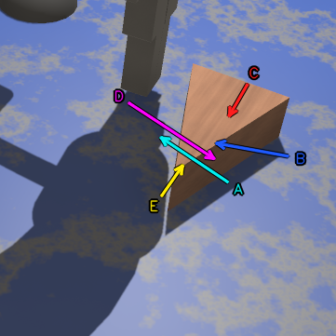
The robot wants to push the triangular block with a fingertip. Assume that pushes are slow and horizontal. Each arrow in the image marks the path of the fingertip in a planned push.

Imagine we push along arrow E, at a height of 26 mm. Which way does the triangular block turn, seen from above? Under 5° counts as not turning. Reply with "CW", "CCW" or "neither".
neither
